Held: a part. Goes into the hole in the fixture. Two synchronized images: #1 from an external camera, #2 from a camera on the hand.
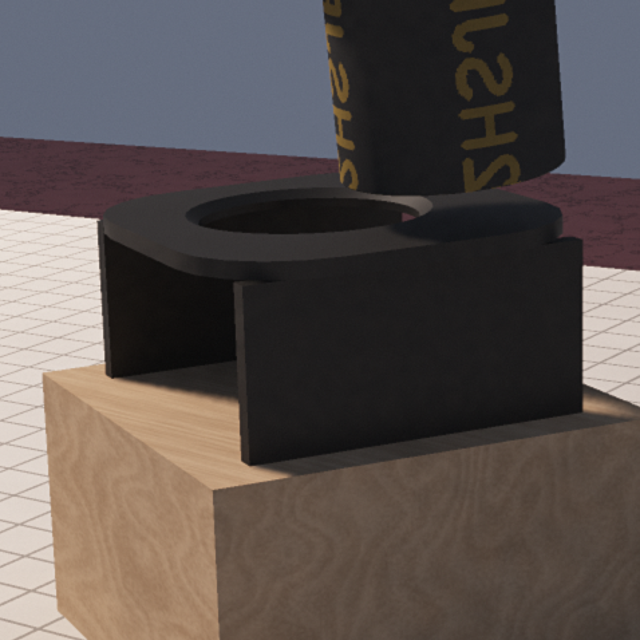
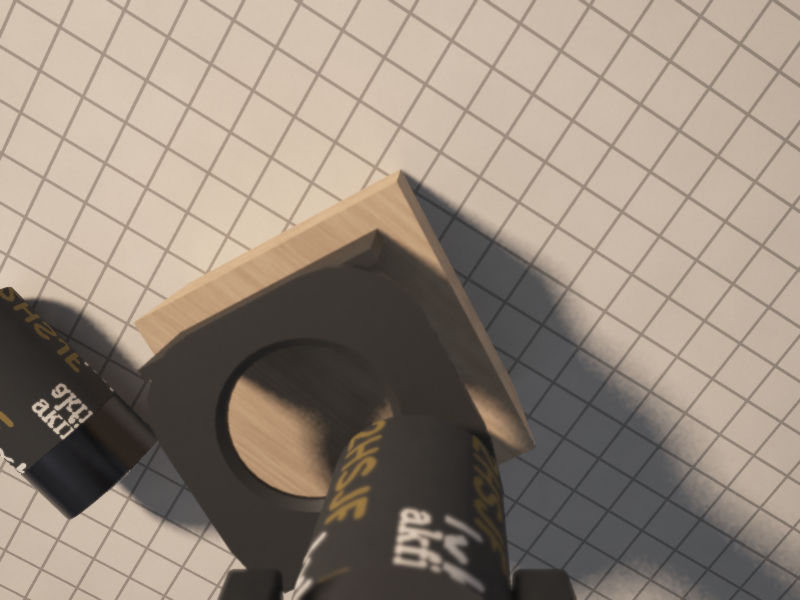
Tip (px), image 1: (451, 169)
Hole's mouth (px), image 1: (307, 209)
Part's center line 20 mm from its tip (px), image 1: (440, 36)
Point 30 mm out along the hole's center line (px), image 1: (301, 15)
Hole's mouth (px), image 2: (308, 427)
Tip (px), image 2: (417, 490)
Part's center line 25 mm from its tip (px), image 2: (406, 577)
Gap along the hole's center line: 0.007 m
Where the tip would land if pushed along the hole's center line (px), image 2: (417, 472)
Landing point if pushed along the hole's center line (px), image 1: (452, 216)

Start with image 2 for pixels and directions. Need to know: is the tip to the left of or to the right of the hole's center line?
Right

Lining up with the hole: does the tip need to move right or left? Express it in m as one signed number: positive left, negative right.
0.023

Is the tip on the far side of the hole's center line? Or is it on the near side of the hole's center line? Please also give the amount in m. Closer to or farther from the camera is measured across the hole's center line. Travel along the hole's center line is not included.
Far side, 0.006 m

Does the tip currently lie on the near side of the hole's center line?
No

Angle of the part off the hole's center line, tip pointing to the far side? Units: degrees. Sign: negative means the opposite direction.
-4

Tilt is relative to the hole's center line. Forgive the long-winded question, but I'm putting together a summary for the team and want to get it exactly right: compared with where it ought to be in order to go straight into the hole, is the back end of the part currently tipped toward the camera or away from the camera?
Away

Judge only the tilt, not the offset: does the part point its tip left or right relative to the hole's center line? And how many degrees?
Right, 3°

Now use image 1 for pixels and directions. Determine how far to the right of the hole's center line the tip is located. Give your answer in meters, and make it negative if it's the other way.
0.022

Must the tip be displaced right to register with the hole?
No
